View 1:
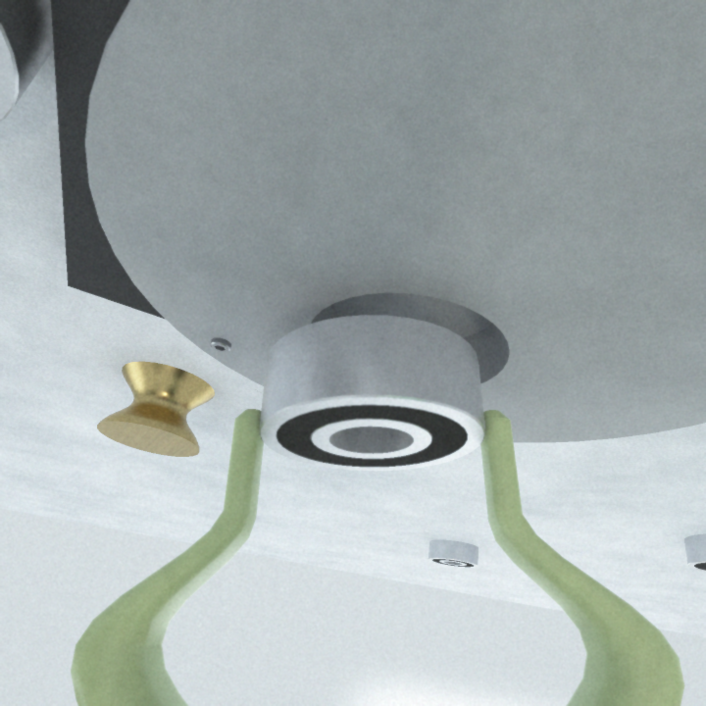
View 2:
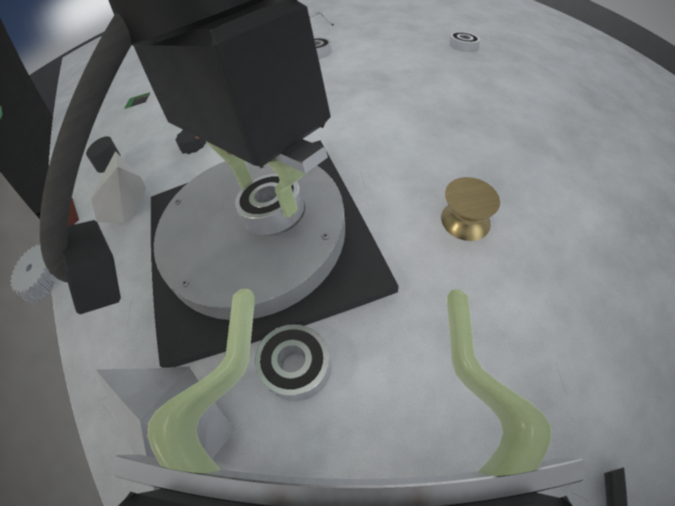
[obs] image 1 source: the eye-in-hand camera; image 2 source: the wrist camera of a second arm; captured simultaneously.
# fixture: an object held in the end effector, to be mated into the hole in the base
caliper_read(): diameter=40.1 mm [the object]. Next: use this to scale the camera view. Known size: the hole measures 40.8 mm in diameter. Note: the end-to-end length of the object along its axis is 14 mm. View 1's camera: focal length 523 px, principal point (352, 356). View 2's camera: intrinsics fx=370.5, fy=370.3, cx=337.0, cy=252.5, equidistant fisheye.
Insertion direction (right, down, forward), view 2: [0.08, 0.57, 0.82]
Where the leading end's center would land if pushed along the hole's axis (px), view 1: (376, 337)
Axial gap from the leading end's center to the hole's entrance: 7.5 mm
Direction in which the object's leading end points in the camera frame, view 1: [0.02, -0.89, 0.46]
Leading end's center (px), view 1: (371, 370)
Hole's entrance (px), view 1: (405, 351)
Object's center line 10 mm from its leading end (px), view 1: (371, 419)

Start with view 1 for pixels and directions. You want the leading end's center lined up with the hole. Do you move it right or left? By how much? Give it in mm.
6.2 mm right
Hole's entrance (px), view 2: (274, 210)
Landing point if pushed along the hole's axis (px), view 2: (275, 218)
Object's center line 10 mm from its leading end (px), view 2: (268, 199)
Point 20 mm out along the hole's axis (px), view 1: (394, 444)
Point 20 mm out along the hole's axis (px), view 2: (267, 188)
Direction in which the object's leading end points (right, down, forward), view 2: [0.17, 0.64, 0.75]
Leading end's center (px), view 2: (272, 211)

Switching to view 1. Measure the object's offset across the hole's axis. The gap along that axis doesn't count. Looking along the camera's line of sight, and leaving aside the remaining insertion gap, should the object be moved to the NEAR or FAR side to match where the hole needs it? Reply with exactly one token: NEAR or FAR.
FAR

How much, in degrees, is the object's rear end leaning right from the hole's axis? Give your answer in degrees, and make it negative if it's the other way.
8

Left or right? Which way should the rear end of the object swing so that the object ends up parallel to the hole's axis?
Left
